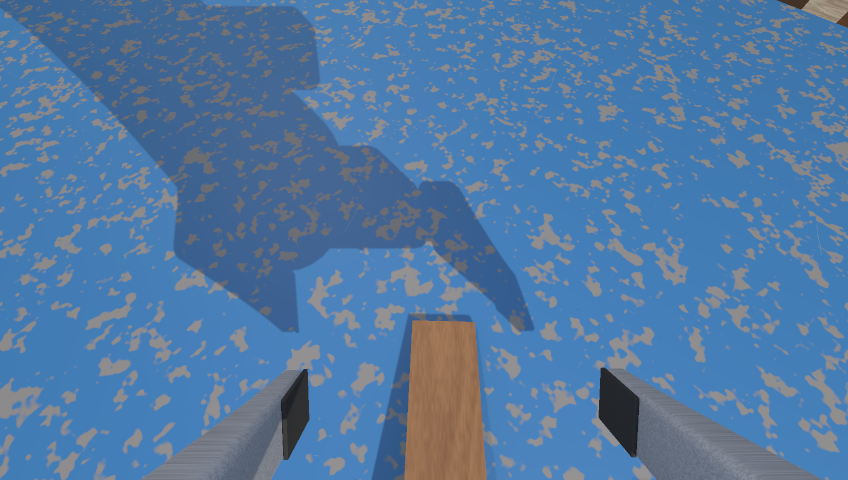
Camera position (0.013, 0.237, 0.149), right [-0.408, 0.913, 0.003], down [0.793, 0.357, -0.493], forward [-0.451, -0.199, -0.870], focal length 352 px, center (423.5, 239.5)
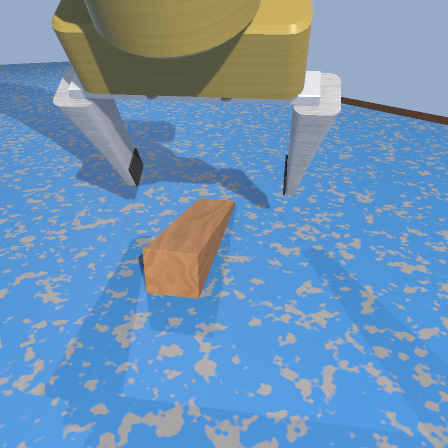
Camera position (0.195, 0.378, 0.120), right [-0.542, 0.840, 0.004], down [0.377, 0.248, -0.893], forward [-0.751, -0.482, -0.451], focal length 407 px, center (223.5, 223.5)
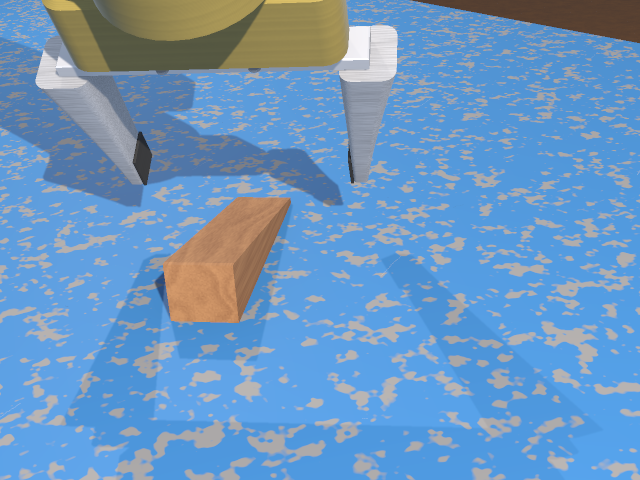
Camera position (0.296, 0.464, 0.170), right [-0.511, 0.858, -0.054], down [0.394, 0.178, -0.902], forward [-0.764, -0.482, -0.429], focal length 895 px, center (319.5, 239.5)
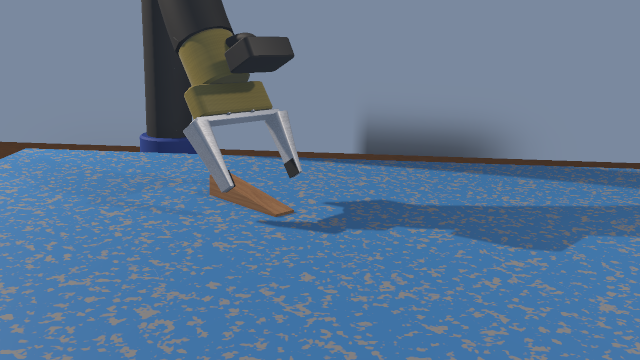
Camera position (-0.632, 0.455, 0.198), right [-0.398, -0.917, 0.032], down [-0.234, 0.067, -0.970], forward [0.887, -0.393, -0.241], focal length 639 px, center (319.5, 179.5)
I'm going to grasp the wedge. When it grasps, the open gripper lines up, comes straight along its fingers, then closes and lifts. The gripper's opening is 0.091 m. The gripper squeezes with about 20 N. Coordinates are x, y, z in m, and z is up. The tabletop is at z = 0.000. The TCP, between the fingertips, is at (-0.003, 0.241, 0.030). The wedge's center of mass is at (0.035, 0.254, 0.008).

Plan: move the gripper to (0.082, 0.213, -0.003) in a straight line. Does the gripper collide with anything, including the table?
Yes
